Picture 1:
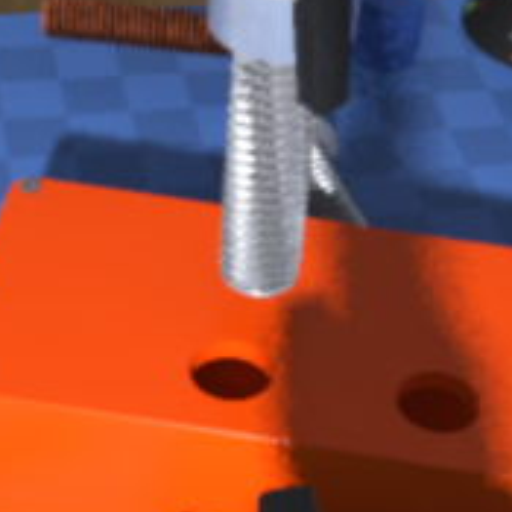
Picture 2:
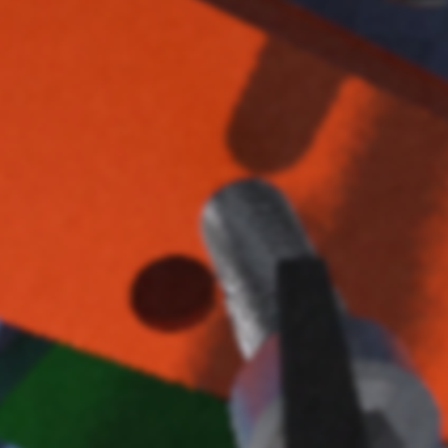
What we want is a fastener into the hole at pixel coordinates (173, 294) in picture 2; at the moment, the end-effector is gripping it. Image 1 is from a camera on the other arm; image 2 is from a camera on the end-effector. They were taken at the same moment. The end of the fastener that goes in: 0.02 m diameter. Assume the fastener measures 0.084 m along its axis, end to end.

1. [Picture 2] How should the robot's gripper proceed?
Move the fastener 20 mm left and 17 mm to the far side. Then push it straight in.
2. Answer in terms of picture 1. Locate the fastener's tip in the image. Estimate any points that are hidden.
(258, 272)
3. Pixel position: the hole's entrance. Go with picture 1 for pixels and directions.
(231, 370)
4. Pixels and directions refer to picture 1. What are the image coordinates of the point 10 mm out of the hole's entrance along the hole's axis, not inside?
(233, 339)
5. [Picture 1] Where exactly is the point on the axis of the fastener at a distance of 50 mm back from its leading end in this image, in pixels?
(274, 96)
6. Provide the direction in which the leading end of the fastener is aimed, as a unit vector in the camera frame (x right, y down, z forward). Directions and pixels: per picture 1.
[-0.08, 0.65, 0.76]
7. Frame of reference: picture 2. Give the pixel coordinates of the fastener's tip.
(245, 217)
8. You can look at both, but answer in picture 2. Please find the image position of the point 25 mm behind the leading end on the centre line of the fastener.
(270, 273)
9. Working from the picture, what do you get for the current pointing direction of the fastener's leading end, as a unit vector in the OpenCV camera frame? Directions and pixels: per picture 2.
[-0.22, -0.46, 0.86]
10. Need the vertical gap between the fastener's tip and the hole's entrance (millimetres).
9 mm
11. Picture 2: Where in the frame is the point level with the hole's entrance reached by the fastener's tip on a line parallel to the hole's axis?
(237, 200)
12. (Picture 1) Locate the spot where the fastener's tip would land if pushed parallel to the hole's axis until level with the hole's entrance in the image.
(255, 299)
